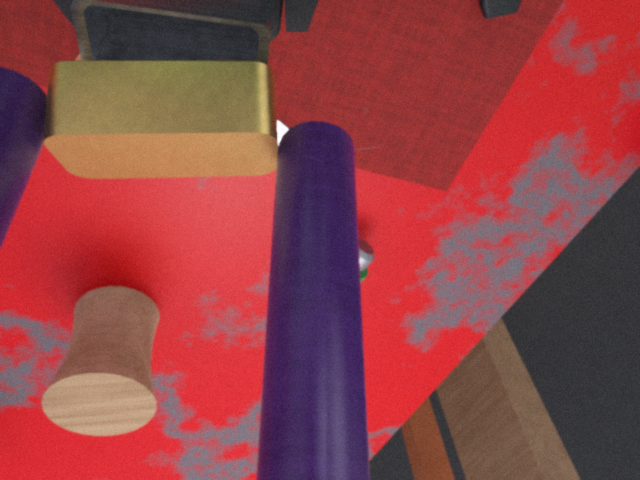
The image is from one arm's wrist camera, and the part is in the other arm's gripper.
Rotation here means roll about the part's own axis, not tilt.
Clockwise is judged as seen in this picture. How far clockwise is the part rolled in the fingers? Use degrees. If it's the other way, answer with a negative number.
-6
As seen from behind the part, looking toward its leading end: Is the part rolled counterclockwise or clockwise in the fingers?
counterclockwise
